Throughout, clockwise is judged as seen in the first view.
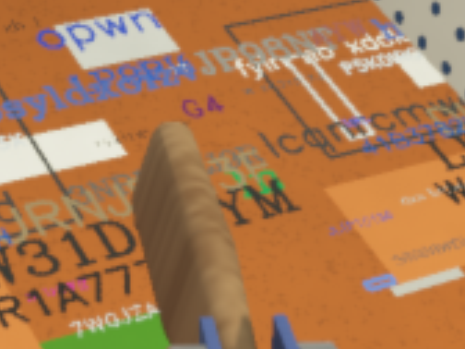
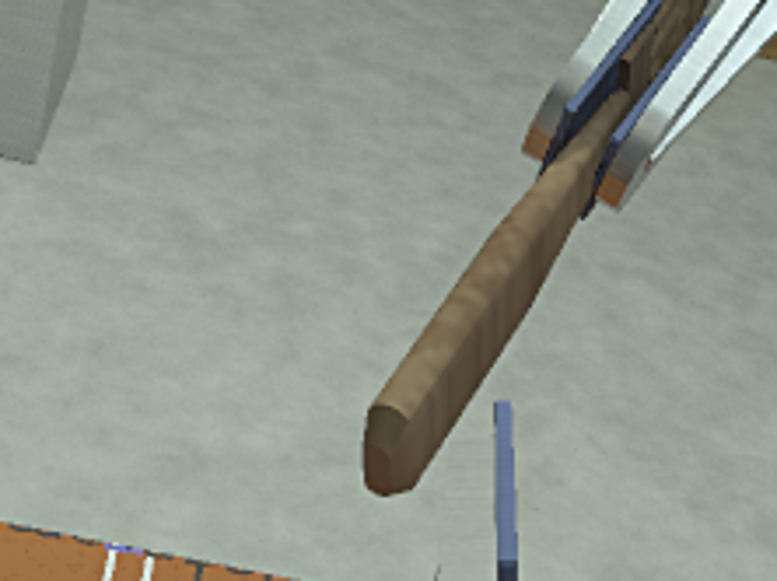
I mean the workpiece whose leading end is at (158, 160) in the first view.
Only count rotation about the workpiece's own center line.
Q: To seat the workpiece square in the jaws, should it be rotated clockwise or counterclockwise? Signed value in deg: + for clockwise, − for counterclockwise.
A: -17
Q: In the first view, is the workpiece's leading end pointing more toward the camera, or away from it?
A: away
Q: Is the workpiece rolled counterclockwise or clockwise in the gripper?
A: clockwise
